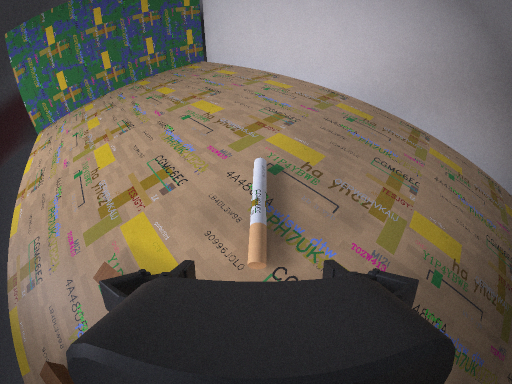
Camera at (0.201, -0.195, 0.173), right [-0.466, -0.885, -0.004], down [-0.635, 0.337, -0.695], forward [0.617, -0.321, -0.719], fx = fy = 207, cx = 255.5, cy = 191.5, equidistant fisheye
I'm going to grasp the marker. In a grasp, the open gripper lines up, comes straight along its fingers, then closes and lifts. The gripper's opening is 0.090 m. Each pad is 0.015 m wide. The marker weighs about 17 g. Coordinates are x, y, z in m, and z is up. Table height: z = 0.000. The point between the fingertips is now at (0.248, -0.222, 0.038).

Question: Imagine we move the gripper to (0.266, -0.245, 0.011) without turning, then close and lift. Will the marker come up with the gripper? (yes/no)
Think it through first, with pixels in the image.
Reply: Open fingertips: (221, 254) and (323, 253)
Their height above the table: 0.011 m
Way in: clear.
The fingers overlap it by 0.010 m from their tips.
Width at the pads: 0.016 m
Once gripped, the pads press on it head-on.
Weight: about 17 g
Center of mass: (259, 203)
The pads can hold that.
Answer: yes
